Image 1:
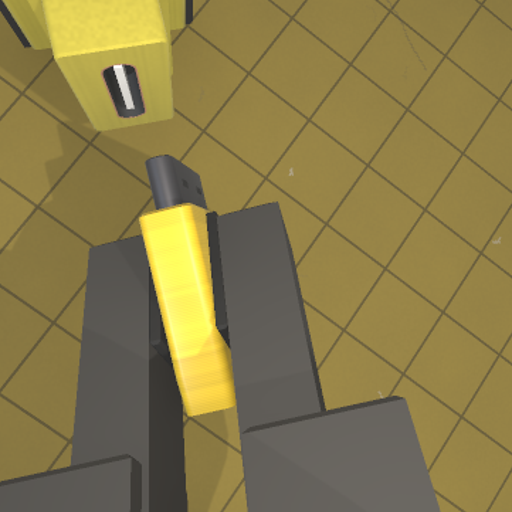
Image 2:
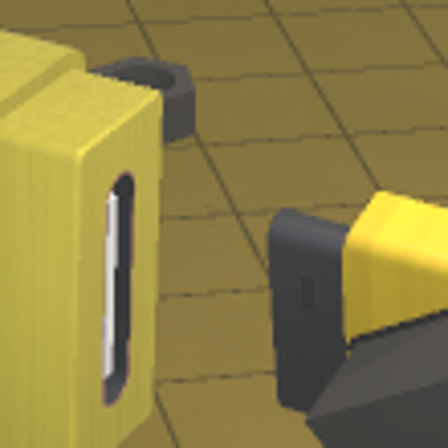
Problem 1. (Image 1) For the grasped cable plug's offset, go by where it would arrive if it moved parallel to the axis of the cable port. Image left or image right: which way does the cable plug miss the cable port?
Image right
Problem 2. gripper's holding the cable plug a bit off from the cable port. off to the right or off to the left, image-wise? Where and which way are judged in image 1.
to the right
